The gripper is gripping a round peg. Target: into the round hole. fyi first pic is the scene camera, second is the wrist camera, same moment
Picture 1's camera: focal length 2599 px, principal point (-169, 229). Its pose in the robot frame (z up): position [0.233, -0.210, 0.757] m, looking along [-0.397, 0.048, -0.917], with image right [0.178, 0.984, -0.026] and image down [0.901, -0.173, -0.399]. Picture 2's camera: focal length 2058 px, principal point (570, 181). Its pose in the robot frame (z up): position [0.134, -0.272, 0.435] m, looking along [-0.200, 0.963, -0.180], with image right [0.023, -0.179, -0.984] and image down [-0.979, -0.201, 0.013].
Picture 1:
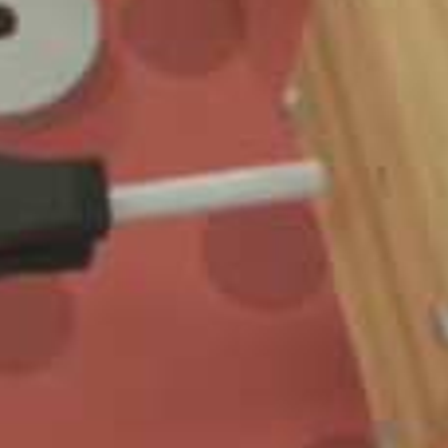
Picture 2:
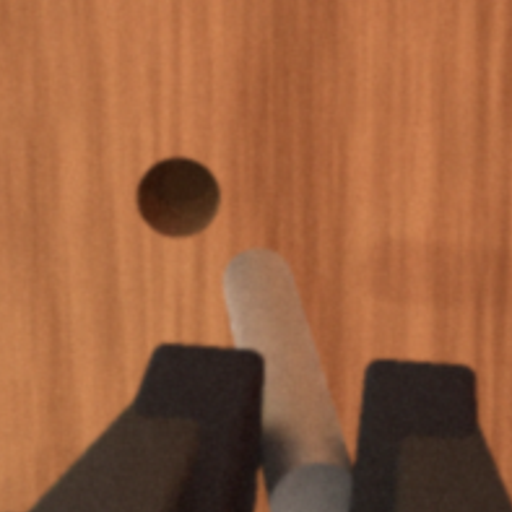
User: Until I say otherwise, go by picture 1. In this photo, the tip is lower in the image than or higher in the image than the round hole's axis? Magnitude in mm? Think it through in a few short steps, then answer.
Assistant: Tip at (319, 177), round hole at (382, 184)
Gap along the axis ≈ 6.5 mm
Pushed straight in, it lands at (365, 169)
Its miss has a component of 17.6 px toward the top of the picture
Scale that way ≈ 7.42 px/mm
Offset = 17.6 / 7.42 = 2.4 mm
Answer: Higher, 2.4 mm
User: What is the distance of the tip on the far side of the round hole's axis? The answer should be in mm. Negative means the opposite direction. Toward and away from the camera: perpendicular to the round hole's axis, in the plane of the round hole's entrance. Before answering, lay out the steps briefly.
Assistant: Picture 1: tip at (319, 177), round hole at (382, 184)
Picture 2: tip at (257, 281), round hole at (178, 197)
Let g be the gap along the axis, d the offset away from picture 1's camera, and s the offset downward in picture 1
s ≈ -2.4 mm
In picture 1 it looks 8.0 mm out along the axis: 0.97 g + 0.25 d = 8.0
In picture 2 it looks 5.7 mm across the axis (right is positive): 0.94 d + 0.35 s = 5.7
Solving: g = 6.5 mm, d = 7.0 mm
Answer: 7.0
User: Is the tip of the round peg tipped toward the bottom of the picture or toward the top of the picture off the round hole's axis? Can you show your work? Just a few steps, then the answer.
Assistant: Tip at (319, 177)
20 mm back along its center line: (175, 198)
If it were straight, that would be at (177, 203)
The difference has a component of 5.5 px toward the top of the picture
At about 7.36 px/mm, that's 5.5 / 7.36 = 0.7 mm
Its back end leans asin(0.7 / 20) = 2° that way, so its tip points toward the bottom of the picture
Answer: Down
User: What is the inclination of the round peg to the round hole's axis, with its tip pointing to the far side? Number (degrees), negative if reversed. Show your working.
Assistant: If it were straight, the round peg would be seen about 77° from end-on
It's seen about 80° from end-on
Its back end leans 80 - 77 = 3° to the far side, so its tip points to the near side
Answer: -3
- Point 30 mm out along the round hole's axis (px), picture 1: (164, 223)
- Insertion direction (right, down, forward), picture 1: [0.98, -0.17, 0.05]
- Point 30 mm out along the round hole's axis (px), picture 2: (176, 301)
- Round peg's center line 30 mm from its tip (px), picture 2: (298, 436)
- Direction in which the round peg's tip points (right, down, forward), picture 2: [-0.22, -0.26, 0.94]
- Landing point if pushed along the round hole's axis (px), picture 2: (254, 259)
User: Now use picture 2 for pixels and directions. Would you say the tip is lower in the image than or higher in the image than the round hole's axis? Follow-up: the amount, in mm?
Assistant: Lower, 5.0 mm
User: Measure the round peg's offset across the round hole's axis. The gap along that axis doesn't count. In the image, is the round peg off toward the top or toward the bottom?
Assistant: Bottom
